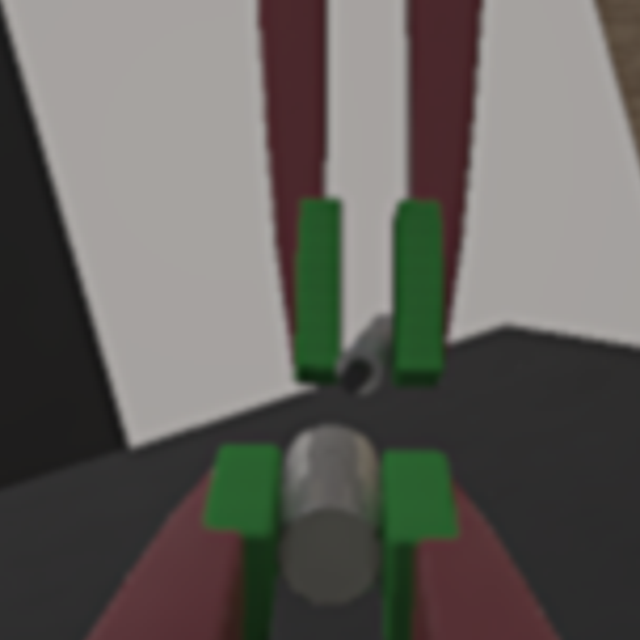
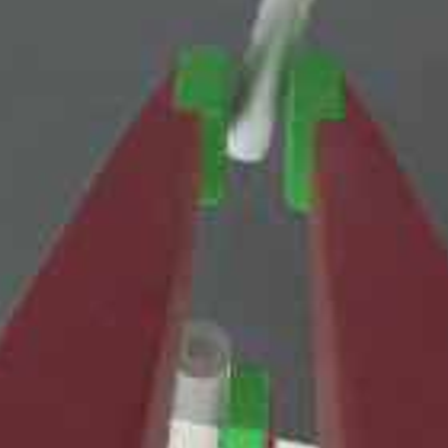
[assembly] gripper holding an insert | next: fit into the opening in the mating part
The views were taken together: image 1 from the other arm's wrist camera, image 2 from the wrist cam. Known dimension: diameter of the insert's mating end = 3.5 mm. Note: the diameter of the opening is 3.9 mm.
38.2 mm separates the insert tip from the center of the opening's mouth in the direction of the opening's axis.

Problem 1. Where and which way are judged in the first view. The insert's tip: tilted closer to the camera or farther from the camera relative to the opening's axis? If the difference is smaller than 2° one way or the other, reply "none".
Closer
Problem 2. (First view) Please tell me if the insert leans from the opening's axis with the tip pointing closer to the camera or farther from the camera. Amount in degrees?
5.0° closer
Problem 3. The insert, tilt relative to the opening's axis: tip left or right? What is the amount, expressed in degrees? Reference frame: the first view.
8.1° left
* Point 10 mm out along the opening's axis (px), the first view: (332, 442)
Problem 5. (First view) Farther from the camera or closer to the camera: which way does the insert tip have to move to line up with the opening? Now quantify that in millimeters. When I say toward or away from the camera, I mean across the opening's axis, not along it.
0.6 mm closer
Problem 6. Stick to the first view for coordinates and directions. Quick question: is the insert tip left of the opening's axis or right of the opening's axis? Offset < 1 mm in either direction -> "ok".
Right
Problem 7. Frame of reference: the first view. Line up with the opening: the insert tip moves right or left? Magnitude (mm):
2.3 mm left
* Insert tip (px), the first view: (352, 379)
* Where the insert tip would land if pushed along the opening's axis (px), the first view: (353, 476)
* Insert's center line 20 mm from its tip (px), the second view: (266, 70)
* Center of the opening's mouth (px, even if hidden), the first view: (331, 471)
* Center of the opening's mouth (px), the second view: (200, 348)
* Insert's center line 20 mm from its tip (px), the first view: (371, 354)
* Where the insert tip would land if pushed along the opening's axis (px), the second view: (215, 347)
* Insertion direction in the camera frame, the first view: [-0.07, 0.13, -0.99]
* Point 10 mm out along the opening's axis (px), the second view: (203, 309)
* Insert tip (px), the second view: (232, 181)
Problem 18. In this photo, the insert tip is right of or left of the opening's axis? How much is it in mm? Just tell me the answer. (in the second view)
2.3 mm right
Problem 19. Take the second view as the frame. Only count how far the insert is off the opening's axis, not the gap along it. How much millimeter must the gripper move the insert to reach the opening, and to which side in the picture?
2.3 mm to the left
